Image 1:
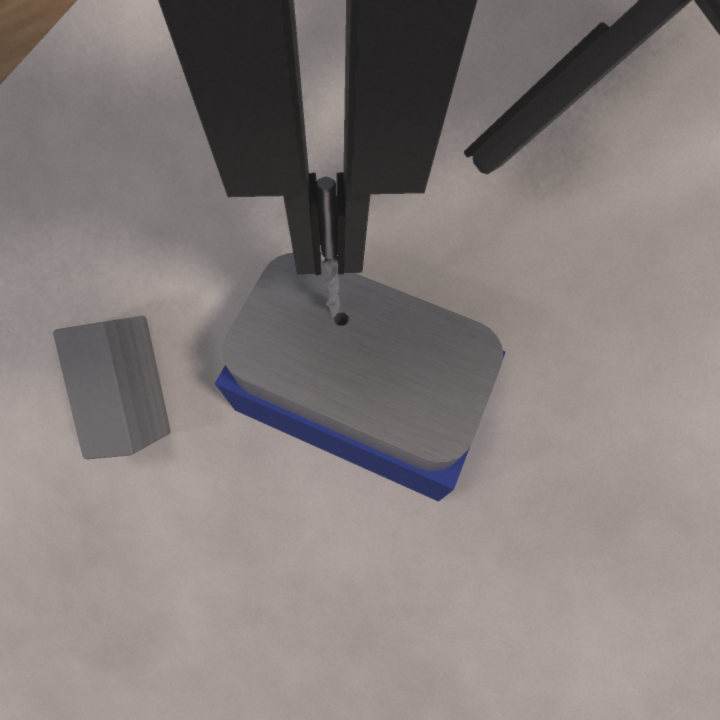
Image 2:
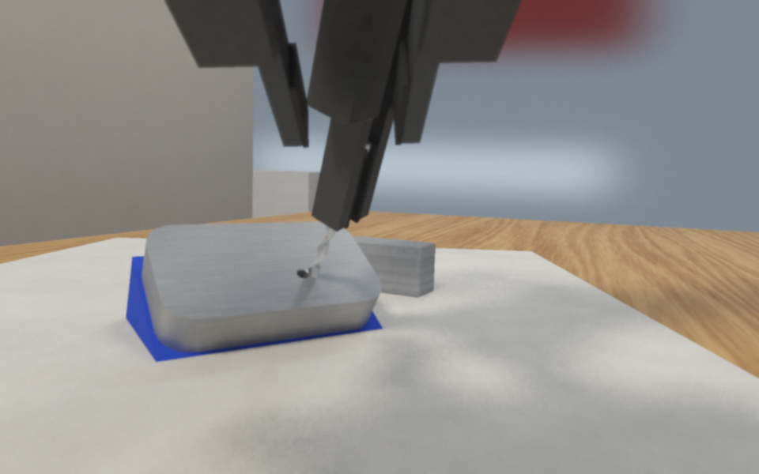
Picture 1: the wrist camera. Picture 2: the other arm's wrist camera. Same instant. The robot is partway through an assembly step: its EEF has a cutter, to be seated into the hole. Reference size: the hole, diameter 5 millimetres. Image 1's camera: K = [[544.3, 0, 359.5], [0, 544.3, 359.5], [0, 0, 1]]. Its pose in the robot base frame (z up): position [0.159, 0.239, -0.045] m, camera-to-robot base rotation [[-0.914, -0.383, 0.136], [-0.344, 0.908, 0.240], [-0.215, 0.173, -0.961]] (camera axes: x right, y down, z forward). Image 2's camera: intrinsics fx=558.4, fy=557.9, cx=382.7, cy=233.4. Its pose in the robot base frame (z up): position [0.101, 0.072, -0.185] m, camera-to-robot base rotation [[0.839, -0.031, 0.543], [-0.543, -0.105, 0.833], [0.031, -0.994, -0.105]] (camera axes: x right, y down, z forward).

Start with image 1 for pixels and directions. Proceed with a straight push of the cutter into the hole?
No. Swing the cutter's tail end 2° closer to the camera, pivoting on its leading end. Shift the cutter 2.6 mm right and 2.7 mm closer to the camera. Then slide it straight in.
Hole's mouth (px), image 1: (341,318)
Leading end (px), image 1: (333,311)
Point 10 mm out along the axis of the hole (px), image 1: (340,305)
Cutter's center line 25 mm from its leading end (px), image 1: (330,272)
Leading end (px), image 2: (312,274)
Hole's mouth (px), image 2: (303,273)
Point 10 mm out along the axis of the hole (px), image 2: (309,254)
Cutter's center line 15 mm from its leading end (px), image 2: (323,247)
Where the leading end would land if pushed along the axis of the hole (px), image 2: (312,274)
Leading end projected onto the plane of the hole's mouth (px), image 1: (333,311)

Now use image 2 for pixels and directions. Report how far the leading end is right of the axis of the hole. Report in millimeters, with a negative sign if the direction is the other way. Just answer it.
3.6

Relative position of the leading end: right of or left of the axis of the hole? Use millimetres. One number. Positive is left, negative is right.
-3.6
